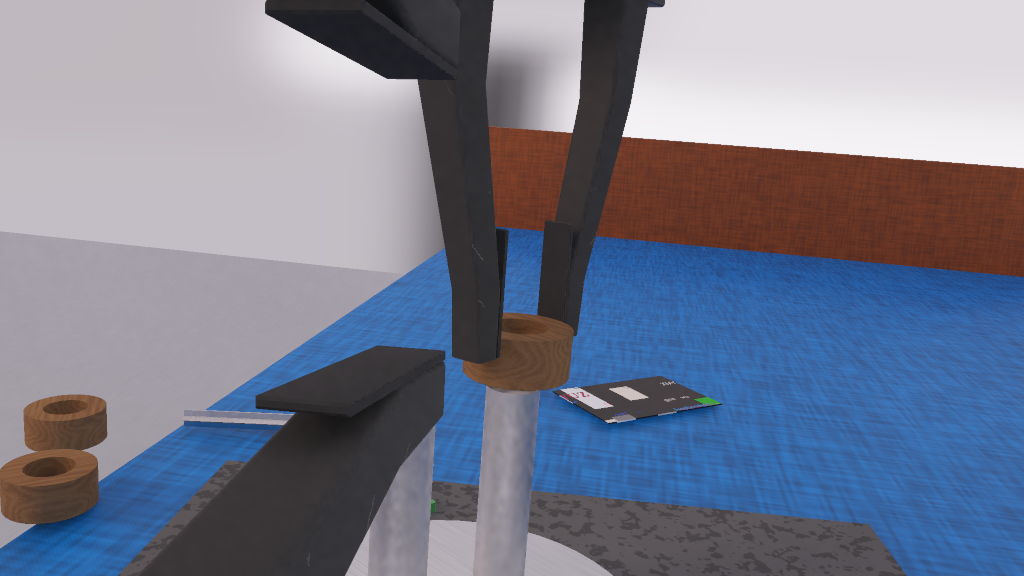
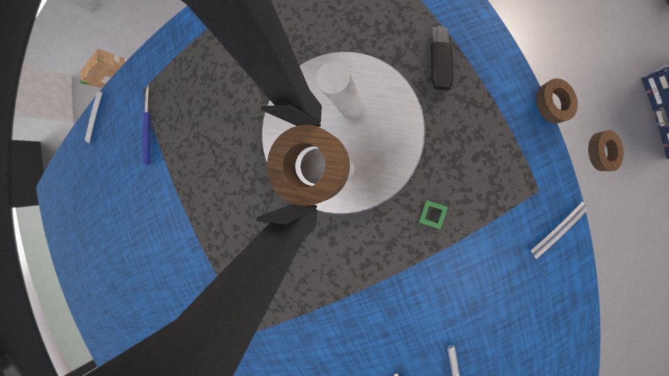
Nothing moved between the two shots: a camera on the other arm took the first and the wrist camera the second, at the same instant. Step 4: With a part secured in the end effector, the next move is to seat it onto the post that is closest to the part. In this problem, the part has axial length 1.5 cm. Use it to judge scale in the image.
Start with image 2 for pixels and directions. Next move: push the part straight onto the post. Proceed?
Yes. It's lined up and straight, so guide it straight on.
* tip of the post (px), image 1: (513, 385)
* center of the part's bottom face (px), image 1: (515, 373)
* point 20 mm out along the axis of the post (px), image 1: (518, 324)
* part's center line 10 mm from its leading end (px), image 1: (518, 342)
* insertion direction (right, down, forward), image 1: [-0.07, 0.97, 0.21]
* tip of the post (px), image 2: (317, 166)
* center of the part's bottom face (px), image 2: (314, 166)
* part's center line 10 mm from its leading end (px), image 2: (307, 165)
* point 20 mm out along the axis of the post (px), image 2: (304, 164)
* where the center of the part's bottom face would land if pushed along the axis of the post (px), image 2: (316, 166)
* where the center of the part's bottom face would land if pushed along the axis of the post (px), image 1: (514, 385)
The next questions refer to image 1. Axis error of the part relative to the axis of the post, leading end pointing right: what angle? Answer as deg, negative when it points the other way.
-0.3
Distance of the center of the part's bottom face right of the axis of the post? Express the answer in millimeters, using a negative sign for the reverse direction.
0.4
